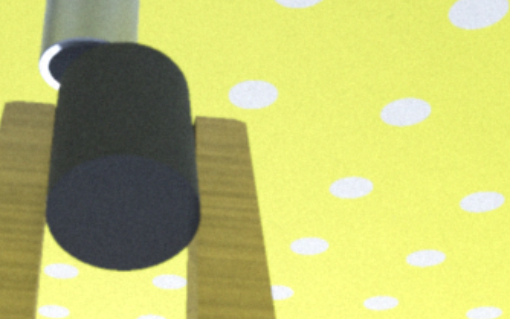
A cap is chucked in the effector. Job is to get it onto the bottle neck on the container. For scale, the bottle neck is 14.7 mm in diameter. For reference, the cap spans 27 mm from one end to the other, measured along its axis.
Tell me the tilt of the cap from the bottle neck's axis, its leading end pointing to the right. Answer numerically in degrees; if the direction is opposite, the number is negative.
-1.1
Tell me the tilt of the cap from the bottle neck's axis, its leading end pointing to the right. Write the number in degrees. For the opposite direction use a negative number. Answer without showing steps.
-1.1
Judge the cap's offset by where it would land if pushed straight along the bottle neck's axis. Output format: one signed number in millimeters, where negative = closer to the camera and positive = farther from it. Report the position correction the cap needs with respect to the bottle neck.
-1.6
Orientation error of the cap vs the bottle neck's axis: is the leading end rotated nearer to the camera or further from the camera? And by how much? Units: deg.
further, 20.4 degrees
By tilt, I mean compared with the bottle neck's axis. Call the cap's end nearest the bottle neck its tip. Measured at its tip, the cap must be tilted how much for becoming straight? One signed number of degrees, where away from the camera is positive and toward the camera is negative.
-20.4°
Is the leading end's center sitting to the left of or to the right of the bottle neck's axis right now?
right
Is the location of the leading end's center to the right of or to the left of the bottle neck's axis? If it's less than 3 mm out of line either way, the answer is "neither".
right
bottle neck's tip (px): (87, 69)
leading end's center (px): (123, 97)
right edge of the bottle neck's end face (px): (136, 73)
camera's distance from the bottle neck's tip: 13.6 cm
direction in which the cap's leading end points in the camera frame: [0.02, -0.62, 0.78]
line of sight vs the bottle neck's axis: 53.0 degrees
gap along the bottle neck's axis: 3.5 mm
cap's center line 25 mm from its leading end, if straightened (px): (115, 249)
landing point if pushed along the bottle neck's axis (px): (124, 79)
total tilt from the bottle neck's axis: 20.4 degrees
